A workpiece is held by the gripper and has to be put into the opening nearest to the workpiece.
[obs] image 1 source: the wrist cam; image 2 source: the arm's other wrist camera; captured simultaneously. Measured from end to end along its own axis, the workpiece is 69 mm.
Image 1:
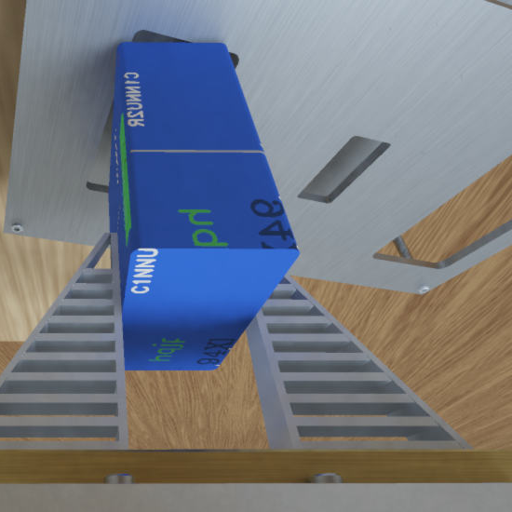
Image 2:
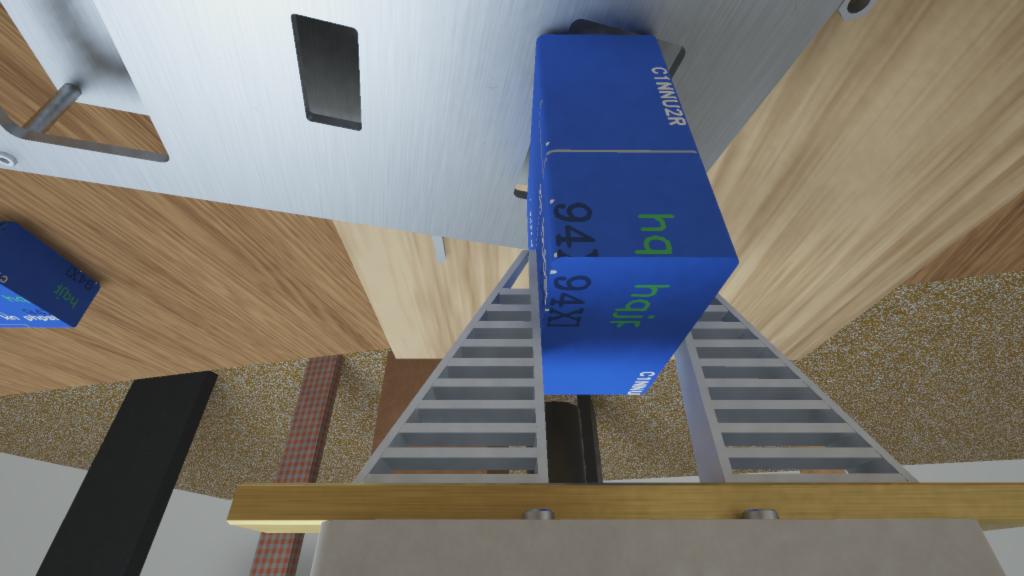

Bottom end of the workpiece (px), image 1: (157, 134)
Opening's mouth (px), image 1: (151, 132)
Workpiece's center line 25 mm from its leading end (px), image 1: (165, 189)
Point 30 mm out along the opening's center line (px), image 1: (160, 200)
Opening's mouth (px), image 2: (586, 134)
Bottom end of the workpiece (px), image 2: (580, 137)
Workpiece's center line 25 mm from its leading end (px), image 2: (589, 196)
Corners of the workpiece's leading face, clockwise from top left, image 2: (536, 34), (659, 35), (610, 207), (526, 207)
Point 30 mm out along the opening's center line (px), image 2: (598, 206)
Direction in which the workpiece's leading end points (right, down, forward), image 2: [0.00, -0.83, 0.56]
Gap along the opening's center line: 1 mm
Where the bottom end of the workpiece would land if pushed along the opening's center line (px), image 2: (580, 134)
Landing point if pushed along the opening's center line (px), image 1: (157, 132)

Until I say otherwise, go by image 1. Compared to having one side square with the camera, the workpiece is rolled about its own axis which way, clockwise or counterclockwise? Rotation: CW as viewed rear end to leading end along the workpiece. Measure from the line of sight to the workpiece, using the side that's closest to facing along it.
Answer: Clockwise

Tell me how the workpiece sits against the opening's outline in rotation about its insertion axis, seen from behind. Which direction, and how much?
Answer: Counterclockwise, 13 degrees

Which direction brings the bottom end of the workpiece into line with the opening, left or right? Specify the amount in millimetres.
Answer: 2 mm left

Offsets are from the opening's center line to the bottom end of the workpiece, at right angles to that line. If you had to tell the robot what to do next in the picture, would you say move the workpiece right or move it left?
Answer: I'd say move it left.

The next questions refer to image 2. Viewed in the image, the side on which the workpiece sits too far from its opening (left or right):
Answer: Left

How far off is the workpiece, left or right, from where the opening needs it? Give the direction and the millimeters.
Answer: 2 mm left
